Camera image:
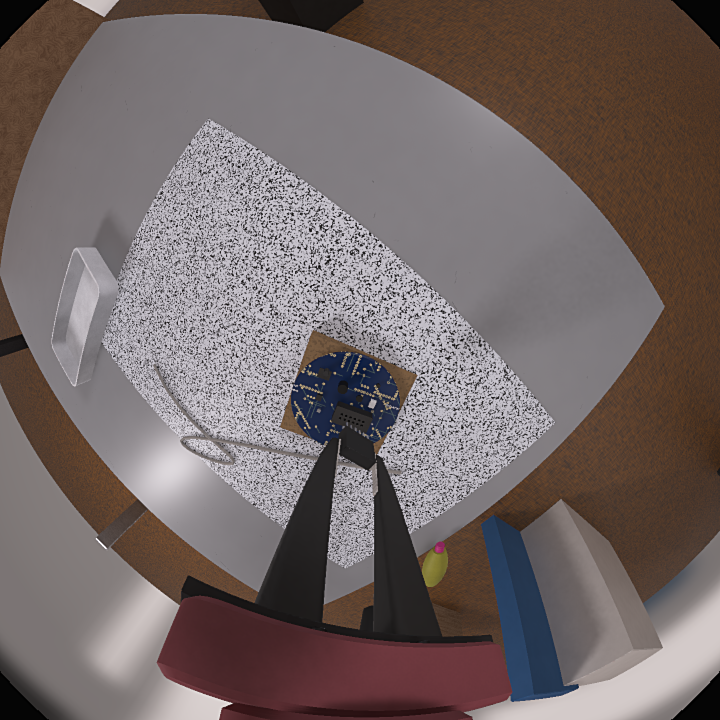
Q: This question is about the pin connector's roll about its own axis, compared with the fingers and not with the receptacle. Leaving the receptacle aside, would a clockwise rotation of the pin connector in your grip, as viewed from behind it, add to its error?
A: Yes
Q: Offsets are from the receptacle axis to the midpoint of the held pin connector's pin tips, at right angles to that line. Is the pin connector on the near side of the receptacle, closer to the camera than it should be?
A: Yes
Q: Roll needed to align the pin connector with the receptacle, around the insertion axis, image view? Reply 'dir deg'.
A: ccw 17
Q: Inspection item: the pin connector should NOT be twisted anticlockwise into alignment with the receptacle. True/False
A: False
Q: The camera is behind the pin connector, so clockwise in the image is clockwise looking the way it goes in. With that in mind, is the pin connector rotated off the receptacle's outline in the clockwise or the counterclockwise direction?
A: It's rotated off in the clockwise direction.
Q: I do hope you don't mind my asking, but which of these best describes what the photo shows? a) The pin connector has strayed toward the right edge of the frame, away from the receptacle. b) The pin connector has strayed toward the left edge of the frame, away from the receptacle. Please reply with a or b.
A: a
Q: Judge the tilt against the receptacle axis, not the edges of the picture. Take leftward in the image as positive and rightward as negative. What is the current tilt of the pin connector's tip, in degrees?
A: 3°
